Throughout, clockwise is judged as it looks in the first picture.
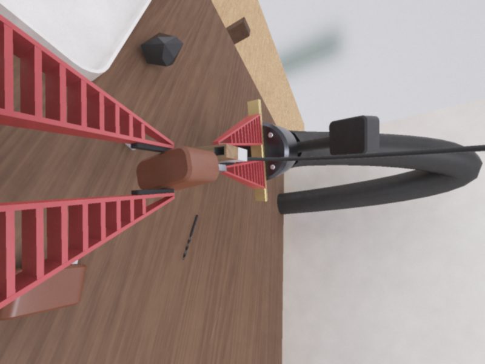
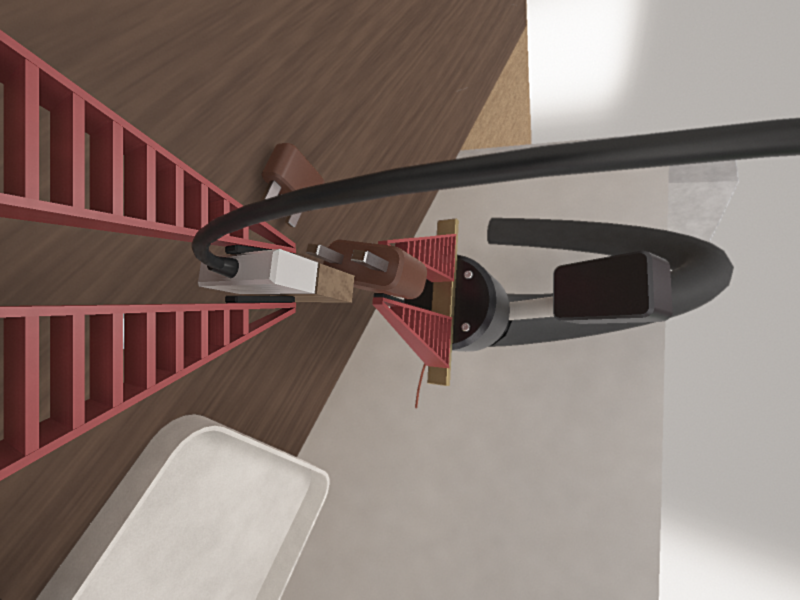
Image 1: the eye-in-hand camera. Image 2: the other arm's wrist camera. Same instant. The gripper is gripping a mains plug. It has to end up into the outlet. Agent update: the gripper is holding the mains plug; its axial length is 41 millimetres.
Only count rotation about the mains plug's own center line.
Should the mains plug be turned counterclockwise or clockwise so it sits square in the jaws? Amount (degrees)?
clockwise, 10°
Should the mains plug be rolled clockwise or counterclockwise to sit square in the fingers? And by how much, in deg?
clockwise, 10°
